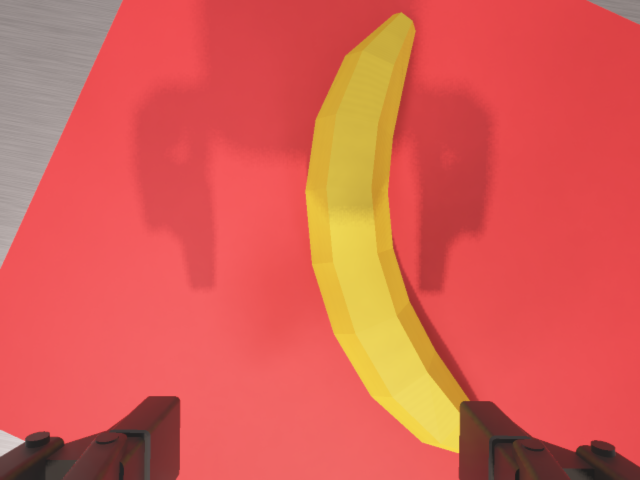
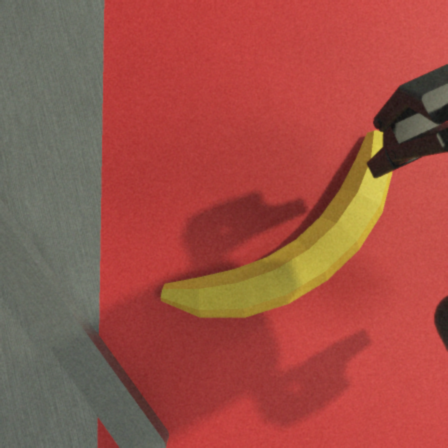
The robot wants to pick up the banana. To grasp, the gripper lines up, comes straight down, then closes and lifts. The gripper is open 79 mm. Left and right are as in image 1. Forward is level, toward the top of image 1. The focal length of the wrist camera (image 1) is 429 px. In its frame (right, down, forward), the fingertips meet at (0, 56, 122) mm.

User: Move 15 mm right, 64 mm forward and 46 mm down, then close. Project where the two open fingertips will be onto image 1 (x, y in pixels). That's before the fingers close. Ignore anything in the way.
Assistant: (258, 218) and (460, 221)

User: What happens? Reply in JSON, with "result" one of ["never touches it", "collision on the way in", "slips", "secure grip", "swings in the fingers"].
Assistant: {"result": "secure grip"}
